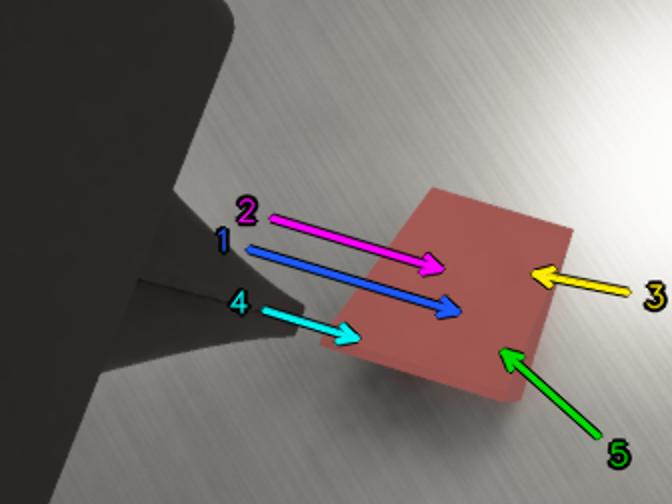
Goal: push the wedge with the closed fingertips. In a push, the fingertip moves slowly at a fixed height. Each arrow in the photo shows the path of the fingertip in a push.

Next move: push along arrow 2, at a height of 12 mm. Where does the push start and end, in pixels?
From [272, 218] to [439, 269]

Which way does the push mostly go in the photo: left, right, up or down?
right

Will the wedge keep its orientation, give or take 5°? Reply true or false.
false
